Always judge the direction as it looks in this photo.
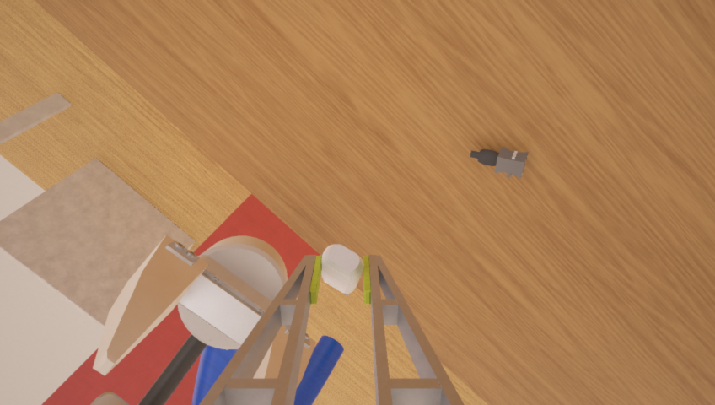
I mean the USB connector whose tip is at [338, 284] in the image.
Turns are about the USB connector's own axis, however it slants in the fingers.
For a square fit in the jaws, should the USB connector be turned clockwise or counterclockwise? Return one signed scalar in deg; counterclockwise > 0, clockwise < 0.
30.5
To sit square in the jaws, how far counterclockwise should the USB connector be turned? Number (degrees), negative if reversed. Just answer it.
30.5
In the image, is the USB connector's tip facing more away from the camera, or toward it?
Away
